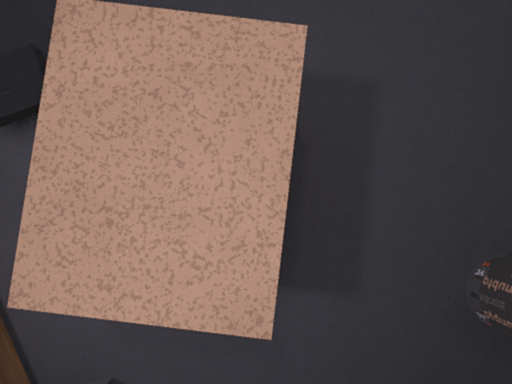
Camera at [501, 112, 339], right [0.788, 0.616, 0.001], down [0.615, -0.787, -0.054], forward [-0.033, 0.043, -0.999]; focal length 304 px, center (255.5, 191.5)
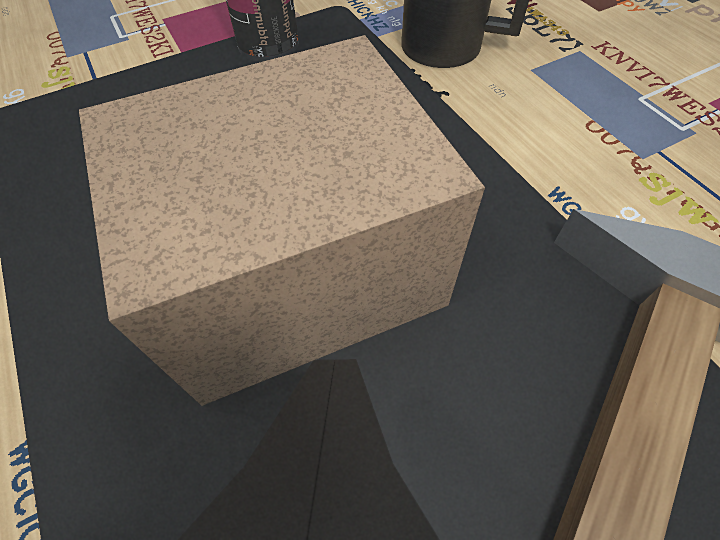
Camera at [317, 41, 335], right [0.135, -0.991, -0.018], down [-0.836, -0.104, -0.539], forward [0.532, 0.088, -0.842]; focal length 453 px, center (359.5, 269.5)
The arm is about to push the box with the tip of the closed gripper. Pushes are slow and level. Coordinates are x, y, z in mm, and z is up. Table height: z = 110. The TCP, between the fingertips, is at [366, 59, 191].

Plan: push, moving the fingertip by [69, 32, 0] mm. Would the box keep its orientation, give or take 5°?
Yes

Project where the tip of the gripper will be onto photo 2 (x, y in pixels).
[286, 209]

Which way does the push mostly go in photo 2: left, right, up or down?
up

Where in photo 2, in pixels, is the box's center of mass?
[284, 218]

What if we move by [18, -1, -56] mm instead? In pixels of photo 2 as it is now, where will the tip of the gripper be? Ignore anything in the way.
[351, 380]

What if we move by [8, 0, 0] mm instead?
[339, 353]

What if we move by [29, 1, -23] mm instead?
[349, 327]

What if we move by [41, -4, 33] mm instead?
[361, 218]
